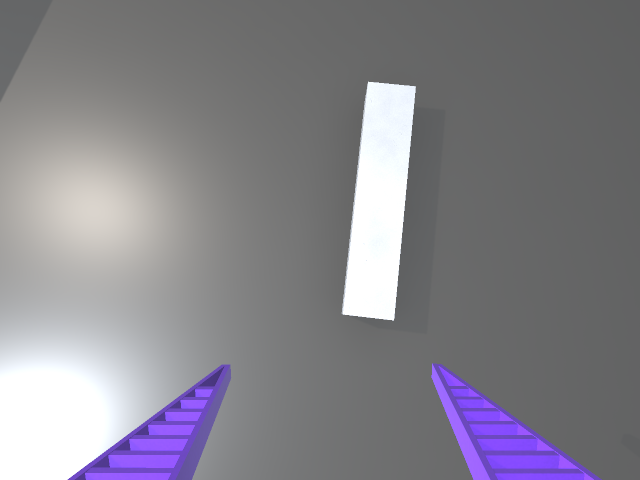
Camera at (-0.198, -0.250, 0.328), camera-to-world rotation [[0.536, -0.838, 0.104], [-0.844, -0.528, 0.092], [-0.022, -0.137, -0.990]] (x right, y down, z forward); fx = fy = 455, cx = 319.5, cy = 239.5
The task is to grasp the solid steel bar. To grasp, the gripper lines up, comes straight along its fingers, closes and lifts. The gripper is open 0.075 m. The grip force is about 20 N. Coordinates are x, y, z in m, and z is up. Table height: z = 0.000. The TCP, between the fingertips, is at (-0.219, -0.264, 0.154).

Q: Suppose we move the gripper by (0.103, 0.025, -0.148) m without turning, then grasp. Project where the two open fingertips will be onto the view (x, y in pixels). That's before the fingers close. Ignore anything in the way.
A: (325, 199) and (429, 198)

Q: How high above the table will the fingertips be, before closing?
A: 0.005 m

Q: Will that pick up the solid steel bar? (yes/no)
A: yes
